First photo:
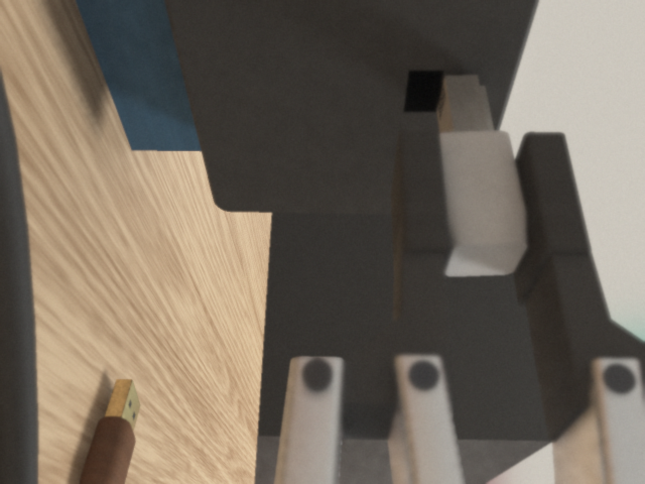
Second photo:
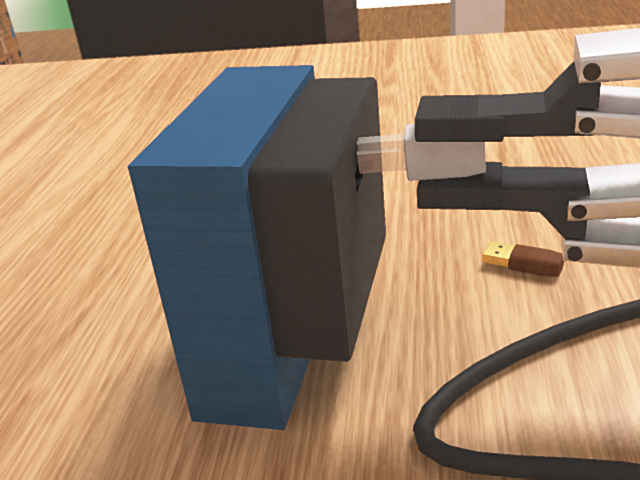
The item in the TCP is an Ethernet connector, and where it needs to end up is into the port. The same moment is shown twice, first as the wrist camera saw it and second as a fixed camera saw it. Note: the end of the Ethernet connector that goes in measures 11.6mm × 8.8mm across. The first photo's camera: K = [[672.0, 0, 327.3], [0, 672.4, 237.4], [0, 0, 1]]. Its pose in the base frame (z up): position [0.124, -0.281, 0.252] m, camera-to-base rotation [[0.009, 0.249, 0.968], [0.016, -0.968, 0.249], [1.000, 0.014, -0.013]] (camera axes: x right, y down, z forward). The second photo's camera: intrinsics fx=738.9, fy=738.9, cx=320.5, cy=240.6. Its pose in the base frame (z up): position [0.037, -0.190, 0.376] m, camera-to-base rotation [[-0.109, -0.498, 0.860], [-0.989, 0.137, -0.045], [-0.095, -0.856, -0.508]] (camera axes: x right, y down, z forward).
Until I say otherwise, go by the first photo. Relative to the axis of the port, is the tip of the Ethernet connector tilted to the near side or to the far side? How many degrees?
5 deg to the near side
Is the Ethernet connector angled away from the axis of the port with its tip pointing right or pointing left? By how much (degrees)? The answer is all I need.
2 deg left
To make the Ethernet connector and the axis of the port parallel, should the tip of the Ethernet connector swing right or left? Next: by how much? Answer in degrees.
2 deg right
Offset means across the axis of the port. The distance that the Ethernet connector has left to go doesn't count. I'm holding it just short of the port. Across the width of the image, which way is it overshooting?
To the right.
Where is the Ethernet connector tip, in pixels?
[456, 93]
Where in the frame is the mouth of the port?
[423, 92]
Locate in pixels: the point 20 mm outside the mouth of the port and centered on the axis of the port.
[429, 165]
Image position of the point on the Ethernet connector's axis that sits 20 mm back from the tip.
[469, 172]
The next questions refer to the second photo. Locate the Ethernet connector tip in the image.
[359, 156]
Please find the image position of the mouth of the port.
[359, 175]
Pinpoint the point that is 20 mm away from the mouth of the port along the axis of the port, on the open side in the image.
[420, 176]
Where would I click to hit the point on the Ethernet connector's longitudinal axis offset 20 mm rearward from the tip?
[422, 151]
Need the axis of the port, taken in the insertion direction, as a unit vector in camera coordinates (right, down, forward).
[-0.97, -0.03, 0.24]
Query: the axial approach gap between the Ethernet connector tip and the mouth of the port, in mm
1
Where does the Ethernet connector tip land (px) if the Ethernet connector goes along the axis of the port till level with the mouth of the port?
[357, 156]
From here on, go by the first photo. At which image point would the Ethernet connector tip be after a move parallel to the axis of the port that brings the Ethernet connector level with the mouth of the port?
[456, 91]
